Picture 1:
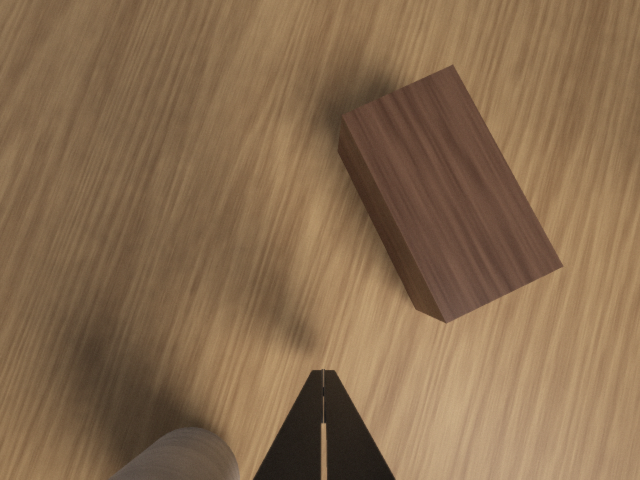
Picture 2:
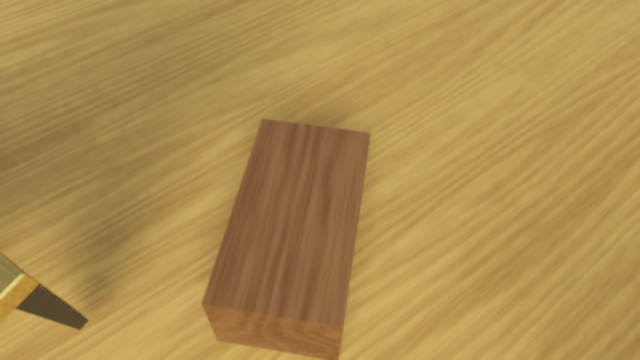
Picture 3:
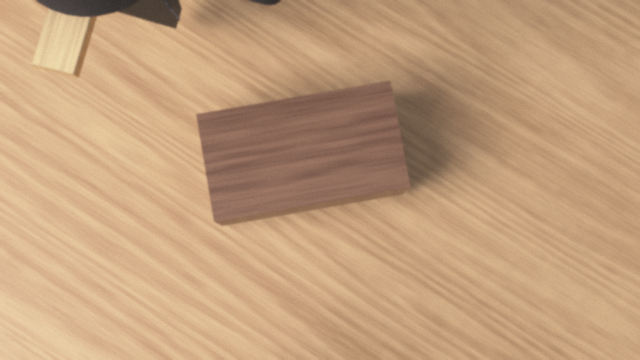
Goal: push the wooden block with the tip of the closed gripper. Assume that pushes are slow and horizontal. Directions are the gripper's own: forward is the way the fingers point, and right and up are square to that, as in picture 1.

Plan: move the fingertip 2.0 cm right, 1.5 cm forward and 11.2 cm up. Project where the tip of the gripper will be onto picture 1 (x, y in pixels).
[359, 155]

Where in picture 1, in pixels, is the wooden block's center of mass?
[432, 199]

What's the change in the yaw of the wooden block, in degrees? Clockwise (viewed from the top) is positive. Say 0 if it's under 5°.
15

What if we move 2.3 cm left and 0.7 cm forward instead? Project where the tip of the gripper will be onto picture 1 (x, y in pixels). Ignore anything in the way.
[279, 367]

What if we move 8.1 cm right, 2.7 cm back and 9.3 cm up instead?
[525, 177]
